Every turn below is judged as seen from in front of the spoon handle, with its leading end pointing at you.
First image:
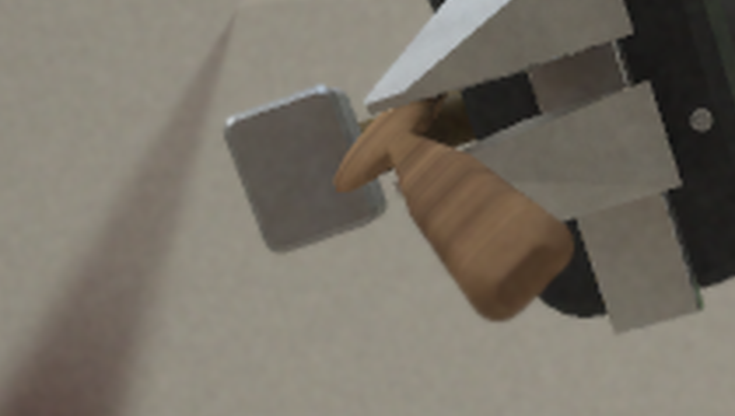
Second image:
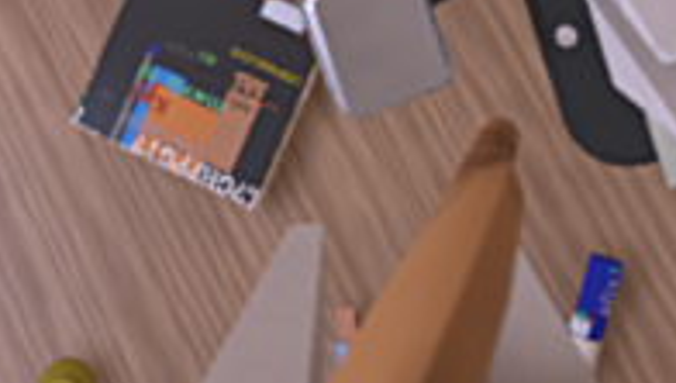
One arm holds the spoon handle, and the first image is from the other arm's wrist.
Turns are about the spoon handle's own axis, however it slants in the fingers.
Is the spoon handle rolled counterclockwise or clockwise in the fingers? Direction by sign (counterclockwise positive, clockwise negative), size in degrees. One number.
27
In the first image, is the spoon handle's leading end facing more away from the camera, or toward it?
Toward
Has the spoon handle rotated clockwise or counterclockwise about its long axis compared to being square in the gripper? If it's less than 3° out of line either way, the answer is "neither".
Counterclockwise
